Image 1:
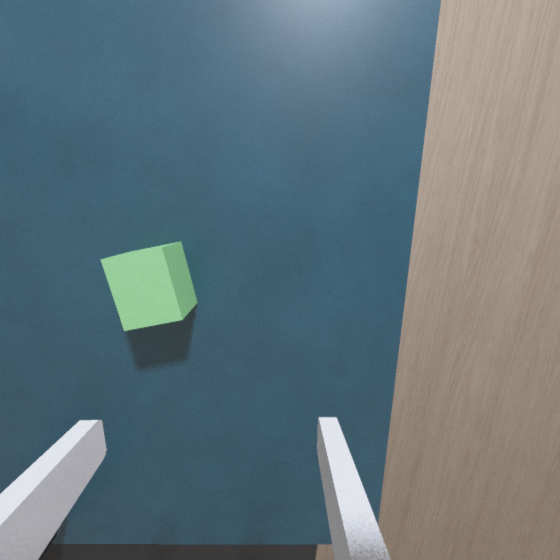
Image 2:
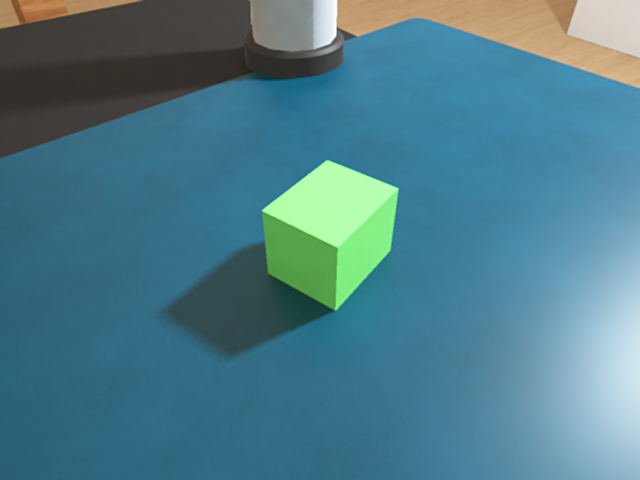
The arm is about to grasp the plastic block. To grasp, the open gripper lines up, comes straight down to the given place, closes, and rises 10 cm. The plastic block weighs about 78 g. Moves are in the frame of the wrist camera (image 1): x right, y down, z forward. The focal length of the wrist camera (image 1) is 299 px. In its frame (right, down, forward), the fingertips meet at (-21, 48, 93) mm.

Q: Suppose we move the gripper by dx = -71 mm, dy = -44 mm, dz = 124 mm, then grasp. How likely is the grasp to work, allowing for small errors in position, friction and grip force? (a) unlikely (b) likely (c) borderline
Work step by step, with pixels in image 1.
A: Open fingertips: (107, 285) and (198, 284)
Their height above the table: 26 mm
Way in: clear.
The fingers overlap it by 15 mm from their tips.
Width at the pads: 44 mm
Once gripped, the pads press on it about 10° from head-on.
Weight: about 78 g
Center of mass: (154, 283), 0 mm horizontally from the middle of where it's gripped
The pads can hold that.
Answer: b
